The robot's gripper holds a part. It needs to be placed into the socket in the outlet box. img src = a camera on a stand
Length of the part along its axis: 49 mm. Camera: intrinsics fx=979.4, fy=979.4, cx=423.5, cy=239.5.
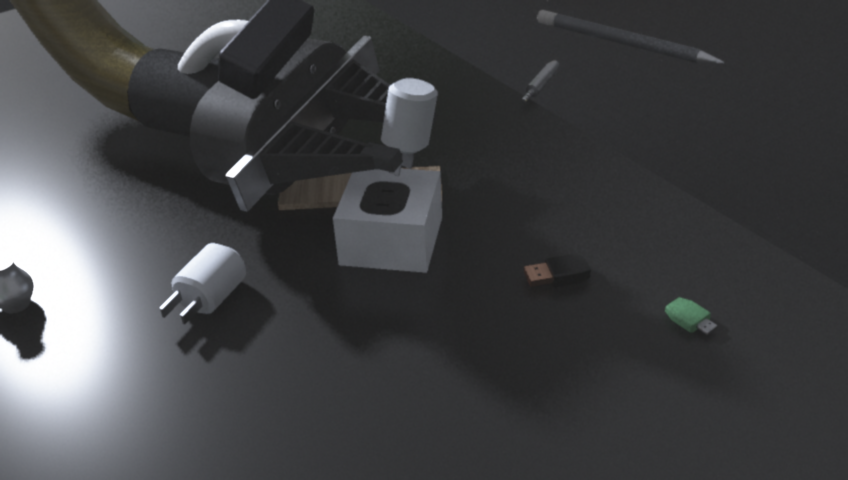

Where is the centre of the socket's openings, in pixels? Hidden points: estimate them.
(385, 197)
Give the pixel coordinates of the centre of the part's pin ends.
(400, 170)
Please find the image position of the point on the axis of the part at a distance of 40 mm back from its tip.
(411, 102)
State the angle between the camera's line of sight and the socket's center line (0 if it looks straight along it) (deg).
54°
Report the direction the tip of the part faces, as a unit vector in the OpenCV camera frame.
[-0.16, 0.85, 0.50]
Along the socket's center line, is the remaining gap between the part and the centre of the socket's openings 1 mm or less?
No
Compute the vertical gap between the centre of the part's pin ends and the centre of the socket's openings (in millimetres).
11 mm
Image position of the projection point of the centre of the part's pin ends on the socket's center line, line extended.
(383, 180)
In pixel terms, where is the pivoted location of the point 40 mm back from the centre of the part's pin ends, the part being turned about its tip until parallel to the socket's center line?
(395, 105)
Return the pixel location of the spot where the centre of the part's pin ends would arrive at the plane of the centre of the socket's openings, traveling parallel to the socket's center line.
(401, 187)
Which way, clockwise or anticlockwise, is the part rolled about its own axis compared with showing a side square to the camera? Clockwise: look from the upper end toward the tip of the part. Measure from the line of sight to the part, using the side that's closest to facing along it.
Clockwise
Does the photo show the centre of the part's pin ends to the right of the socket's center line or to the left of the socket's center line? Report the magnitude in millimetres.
Right, 9 mm
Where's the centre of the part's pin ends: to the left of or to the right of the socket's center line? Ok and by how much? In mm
Right, 9 mm
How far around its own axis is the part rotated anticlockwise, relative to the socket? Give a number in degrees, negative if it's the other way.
-20
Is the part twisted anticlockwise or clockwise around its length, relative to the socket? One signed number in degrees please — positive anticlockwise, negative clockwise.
-20
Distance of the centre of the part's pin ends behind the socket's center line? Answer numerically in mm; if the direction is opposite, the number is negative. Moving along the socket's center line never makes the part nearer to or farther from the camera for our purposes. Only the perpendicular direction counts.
8
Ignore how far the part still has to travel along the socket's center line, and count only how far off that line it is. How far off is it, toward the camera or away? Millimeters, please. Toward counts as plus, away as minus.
-8 mm
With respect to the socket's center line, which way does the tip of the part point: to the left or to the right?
Left
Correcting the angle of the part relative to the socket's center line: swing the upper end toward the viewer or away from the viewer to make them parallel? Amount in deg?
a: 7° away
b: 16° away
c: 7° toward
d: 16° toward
c
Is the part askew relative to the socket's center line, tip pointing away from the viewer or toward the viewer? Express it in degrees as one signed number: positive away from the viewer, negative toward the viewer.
-7
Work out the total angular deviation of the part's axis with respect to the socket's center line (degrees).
14°
